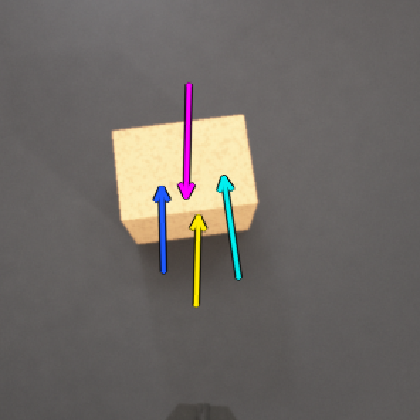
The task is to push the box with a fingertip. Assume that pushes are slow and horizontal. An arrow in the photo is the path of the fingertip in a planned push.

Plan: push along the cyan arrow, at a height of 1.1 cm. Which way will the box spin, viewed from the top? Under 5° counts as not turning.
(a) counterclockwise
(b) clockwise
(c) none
a
